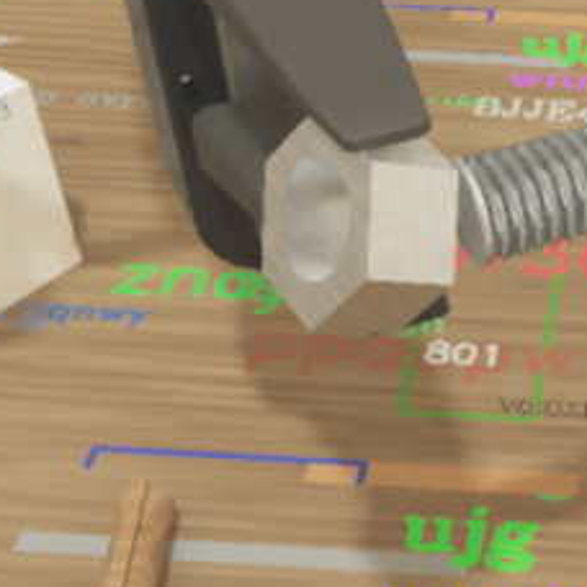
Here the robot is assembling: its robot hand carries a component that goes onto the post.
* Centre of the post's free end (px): (464, 214)
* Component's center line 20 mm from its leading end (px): (316, 219)
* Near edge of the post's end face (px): (478, 210)
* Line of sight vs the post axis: 74°
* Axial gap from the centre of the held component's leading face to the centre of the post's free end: 13.7 mm
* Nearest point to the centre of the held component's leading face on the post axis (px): (402, 231)
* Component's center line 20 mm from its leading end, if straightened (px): (306, 252)
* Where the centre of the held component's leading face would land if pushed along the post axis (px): (462, 210)

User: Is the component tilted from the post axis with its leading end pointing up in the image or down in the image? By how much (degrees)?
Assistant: Down, 16°

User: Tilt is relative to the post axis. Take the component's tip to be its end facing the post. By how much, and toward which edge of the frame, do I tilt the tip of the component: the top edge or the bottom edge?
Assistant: 16° toward the top edge

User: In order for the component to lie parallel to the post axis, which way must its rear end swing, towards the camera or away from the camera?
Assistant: Away

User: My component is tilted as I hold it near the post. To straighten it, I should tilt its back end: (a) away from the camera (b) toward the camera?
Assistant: a
